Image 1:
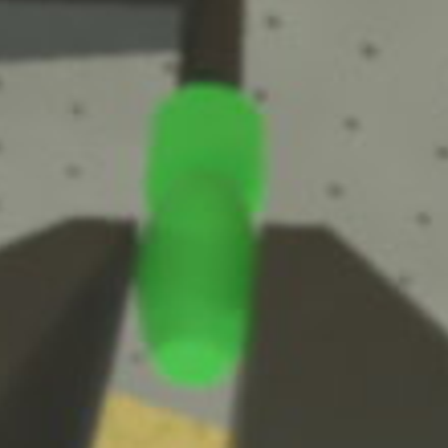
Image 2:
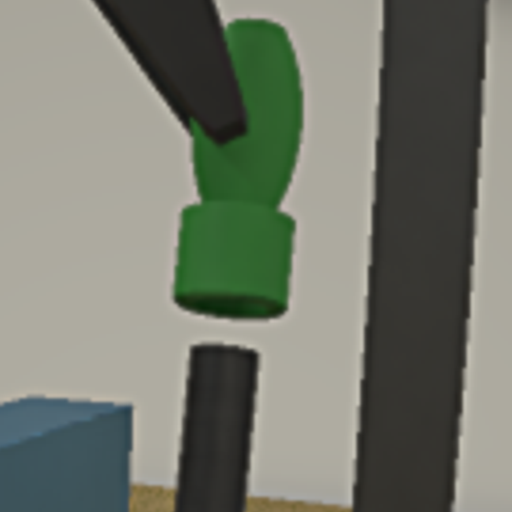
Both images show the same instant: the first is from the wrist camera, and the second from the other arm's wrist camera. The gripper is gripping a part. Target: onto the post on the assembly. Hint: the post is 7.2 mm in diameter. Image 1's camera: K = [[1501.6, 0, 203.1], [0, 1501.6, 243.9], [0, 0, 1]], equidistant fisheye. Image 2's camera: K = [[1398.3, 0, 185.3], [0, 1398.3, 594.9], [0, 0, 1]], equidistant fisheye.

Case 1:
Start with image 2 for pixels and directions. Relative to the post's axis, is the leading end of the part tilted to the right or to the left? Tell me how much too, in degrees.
0 degrees
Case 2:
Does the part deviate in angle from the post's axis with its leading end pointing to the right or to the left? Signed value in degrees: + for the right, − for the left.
0
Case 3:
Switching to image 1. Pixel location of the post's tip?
(208, 98)
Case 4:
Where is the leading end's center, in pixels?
(206, 128)
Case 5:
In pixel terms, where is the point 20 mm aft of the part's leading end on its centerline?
(197, 270)
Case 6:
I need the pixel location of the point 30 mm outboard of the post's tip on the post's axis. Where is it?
(193, 313)
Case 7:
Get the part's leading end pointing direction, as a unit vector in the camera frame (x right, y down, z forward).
[0.05, -0.72, 0.70]
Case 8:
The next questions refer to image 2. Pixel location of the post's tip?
(225, 351)
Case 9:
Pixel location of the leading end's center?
(229, 307)
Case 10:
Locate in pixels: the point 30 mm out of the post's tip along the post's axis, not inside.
(251, 79)
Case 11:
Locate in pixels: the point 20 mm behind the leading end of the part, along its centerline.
(247, 125)
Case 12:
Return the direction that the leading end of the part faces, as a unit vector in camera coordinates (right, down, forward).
[-0.10, 1.00, -0.02]
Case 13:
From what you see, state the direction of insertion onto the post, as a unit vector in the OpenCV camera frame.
[-0.10, 1.00, -0.02]
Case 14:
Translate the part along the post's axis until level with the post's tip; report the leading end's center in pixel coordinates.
(225, 351)
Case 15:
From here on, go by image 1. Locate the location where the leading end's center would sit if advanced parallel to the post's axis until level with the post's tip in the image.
(208, 98)
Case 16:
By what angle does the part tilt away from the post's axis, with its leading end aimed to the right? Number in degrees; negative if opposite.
0
